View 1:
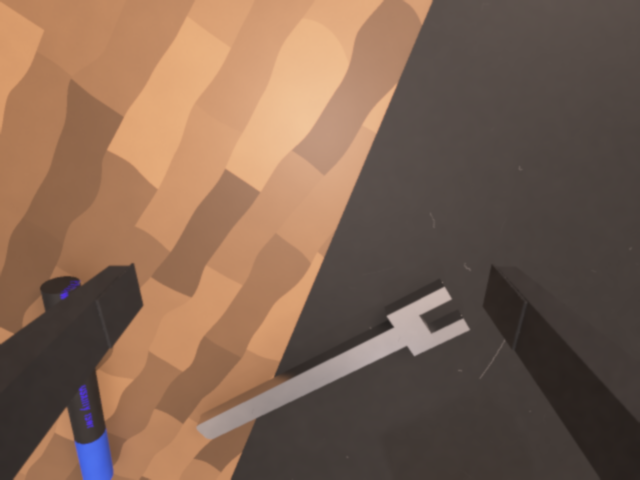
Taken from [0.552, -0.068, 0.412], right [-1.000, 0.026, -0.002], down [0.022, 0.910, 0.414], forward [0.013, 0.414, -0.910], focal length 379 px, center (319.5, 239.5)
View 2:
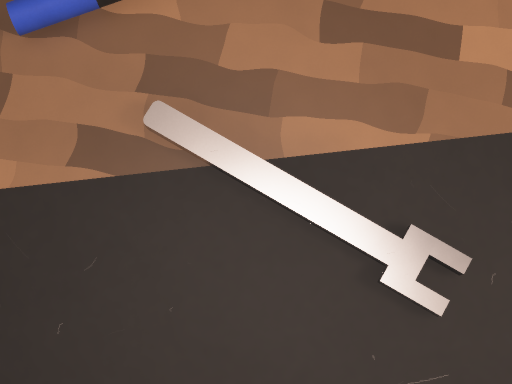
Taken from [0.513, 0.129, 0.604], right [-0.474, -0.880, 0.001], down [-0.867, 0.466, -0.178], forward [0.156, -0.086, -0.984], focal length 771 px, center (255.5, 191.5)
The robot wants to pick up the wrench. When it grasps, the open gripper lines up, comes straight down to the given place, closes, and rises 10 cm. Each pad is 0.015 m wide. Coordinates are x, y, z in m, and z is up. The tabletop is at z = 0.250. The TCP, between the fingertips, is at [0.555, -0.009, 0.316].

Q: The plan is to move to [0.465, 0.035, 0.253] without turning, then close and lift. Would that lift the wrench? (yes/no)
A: no
